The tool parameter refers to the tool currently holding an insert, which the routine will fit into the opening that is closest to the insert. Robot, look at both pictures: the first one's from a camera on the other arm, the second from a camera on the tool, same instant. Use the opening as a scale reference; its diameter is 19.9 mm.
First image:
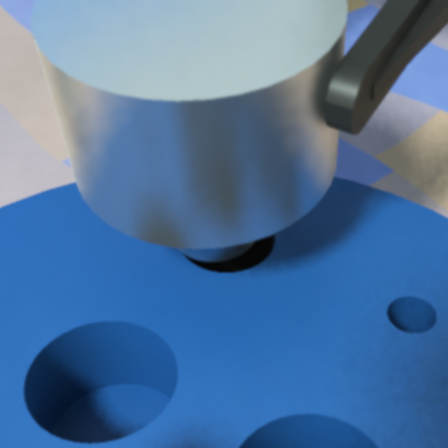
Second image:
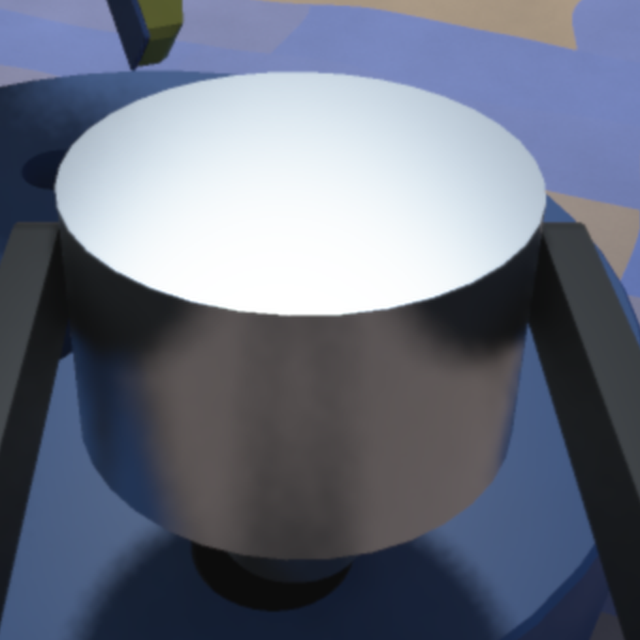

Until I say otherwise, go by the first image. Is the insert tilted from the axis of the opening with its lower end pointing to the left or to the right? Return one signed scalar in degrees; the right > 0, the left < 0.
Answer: 1
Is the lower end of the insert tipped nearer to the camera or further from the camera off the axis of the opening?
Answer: further
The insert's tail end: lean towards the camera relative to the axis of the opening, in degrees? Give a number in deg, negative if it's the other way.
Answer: 3
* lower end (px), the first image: (214, 230)
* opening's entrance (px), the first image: (227, 238)
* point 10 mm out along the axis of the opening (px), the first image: (225, 203)
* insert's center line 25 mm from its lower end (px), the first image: (205, 136)
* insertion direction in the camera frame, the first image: [-0.03, 0.65, 0.76]
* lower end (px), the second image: (293, 528)
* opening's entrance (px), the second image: (272, 544)
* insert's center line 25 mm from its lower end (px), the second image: (295, 372)
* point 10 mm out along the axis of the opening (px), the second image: (273, 489)
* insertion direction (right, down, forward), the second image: [-0.01, 0.80, 0.60]
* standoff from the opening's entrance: 2 mm
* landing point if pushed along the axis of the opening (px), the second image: (292, 538)
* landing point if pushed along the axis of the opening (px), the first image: (215, 237)
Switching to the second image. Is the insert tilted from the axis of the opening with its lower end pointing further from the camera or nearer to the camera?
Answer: nearer
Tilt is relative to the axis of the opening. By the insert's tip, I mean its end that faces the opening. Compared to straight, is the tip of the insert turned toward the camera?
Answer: Yes
